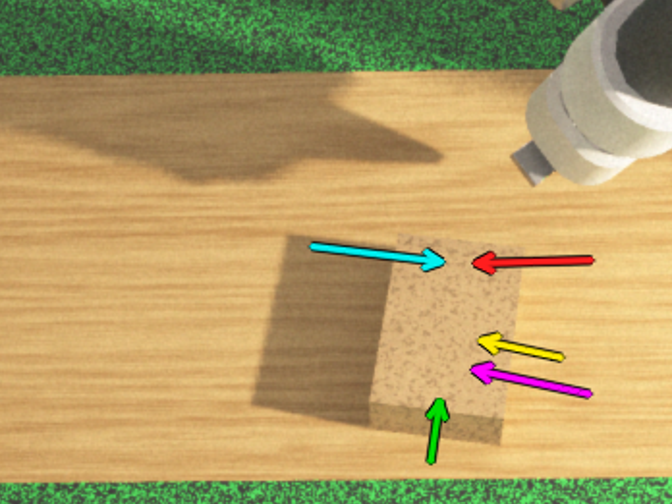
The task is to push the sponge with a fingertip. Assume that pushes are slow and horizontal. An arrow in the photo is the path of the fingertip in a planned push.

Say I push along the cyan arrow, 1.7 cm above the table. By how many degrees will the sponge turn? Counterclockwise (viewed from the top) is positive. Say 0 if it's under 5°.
-26
